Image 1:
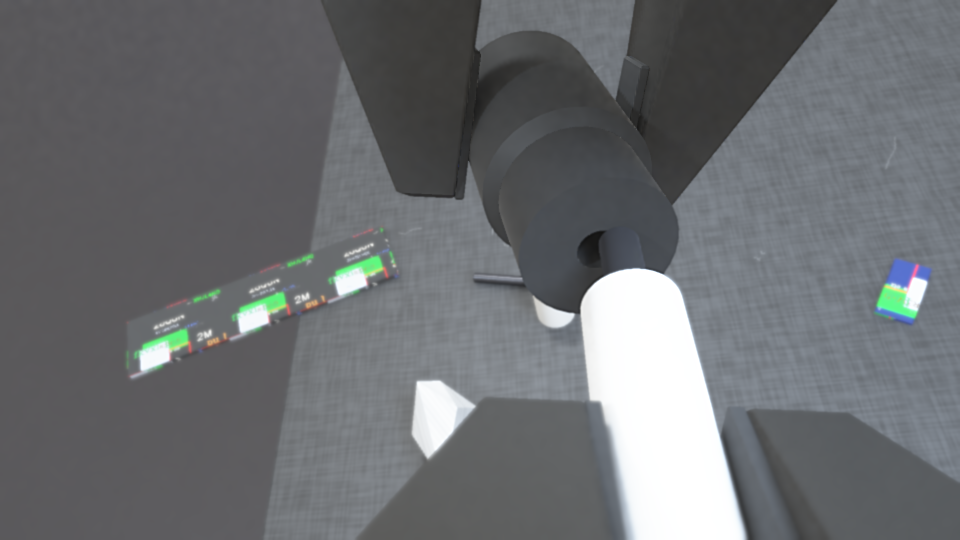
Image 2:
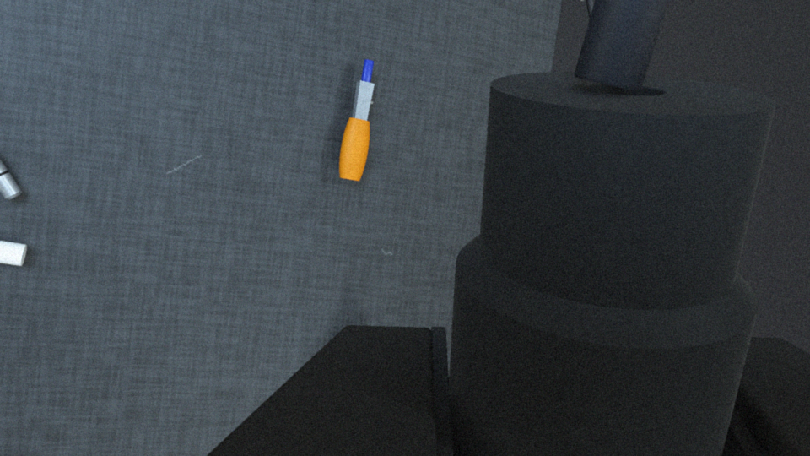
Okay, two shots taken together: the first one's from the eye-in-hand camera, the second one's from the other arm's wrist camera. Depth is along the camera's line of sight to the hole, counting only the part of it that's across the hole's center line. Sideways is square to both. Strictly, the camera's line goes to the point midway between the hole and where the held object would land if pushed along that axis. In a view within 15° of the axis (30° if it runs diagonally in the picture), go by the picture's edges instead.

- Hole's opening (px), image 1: x=599, y=250
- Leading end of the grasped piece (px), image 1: x=618, y=242
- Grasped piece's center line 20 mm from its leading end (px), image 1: x=648, y=403
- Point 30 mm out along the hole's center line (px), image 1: x=731, y=513
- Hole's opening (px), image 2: x=624, y=89
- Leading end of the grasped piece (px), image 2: x=606, y=84
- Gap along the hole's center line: 0.5 mm
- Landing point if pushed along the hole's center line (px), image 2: x=605, y=92
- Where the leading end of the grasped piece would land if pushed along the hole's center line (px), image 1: x=617, y=239
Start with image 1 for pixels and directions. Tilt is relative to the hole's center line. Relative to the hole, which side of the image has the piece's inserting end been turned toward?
Right
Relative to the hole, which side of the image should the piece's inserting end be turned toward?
Left
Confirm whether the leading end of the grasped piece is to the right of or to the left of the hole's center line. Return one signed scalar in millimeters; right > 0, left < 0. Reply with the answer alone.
2.0
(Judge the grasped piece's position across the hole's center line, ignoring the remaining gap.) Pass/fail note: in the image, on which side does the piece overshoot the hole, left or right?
Right
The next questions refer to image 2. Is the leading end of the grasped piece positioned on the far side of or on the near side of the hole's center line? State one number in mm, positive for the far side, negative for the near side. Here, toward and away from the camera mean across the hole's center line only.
-1.7
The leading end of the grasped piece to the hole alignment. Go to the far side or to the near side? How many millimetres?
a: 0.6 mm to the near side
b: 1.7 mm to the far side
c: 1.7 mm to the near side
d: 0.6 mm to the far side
b
